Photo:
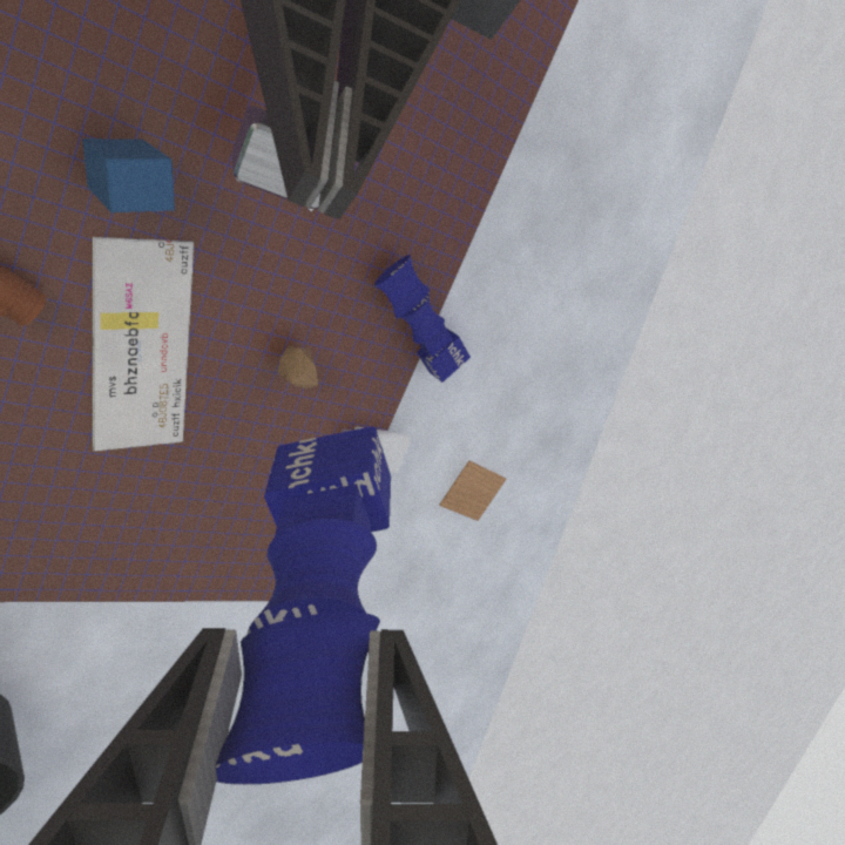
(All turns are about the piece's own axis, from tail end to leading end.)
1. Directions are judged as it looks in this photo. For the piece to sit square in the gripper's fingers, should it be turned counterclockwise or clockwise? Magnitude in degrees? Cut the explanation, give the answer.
clockwise, 15 degrees
